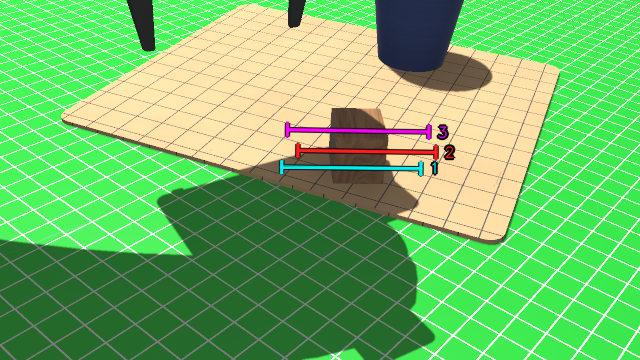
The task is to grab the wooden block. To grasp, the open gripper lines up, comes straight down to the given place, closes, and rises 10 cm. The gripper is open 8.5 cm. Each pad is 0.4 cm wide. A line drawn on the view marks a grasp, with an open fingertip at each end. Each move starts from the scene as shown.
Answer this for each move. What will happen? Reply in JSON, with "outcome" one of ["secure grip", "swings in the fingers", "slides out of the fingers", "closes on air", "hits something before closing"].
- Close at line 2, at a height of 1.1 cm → {"outcome": "secure grip"}
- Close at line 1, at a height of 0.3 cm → {"outcome": "secure grip"}
